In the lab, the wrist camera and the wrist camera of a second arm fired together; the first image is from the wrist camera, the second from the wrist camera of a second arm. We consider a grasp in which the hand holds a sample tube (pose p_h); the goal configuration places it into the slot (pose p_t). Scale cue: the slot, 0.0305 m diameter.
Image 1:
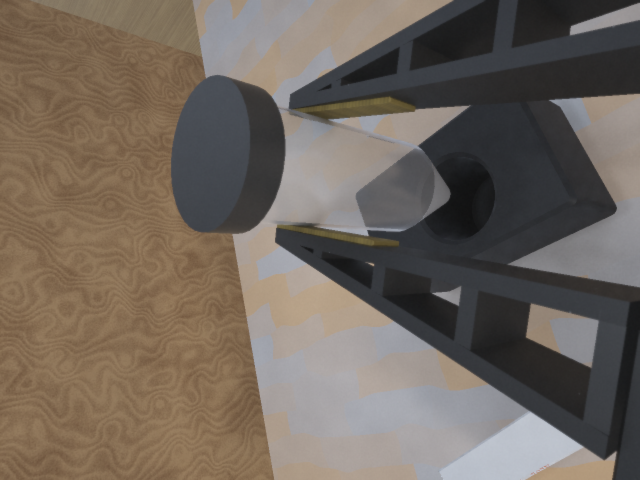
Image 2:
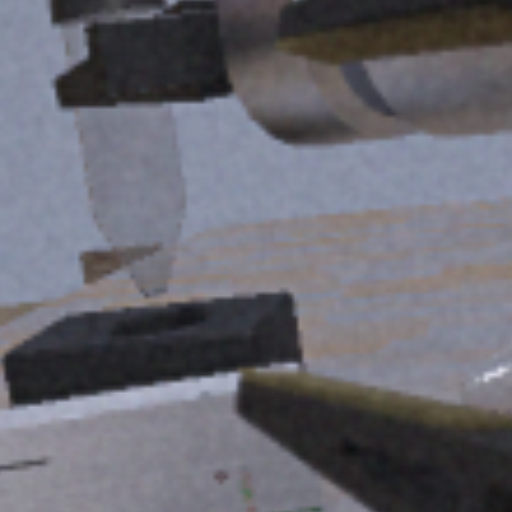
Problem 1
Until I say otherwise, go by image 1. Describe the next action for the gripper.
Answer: It's lined up and straight, so guide it straight in.

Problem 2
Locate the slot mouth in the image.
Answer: [453, 198]

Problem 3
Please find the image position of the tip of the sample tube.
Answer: [441, 194]

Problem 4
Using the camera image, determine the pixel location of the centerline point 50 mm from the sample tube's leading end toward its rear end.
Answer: [340, 177]

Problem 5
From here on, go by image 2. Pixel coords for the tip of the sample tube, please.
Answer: [154, 293]

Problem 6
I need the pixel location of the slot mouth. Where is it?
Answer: [156, 322]

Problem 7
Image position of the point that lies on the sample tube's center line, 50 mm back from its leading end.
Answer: [126, 125]

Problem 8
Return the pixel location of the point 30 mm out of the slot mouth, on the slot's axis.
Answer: [139, 222]

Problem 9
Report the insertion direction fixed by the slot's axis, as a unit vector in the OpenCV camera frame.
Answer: [0.13, 0.95, 0.27]

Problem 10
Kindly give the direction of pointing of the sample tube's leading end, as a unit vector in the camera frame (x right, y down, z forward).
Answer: [0.13, 0.95, 0.27]

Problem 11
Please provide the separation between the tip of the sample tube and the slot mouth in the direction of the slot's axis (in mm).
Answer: 8.5 mm

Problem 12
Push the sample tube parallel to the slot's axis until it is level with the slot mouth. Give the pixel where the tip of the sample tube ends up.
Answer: [159, 321]

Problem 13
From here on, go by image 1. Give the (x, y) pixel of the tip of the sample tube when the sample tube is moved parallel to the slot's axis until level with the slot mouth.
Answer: [454, 196]

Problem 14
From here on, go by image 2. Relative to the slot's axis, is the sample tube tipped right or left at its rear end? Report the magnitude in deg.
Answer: 0°
